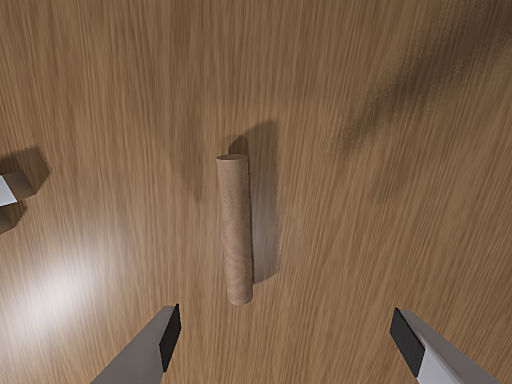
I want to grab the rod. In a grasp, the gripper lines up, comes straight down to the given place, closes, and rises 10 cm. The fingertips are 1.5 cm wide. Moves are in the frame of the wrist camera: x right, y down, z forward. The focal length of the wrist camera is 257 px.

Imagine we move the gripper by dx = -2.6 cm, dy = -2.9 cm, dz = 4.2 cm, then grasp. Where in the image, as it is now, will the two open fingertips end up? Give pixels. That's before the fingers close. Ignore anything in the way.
(158, 239) and (315, 241)

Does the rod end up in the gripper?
No.
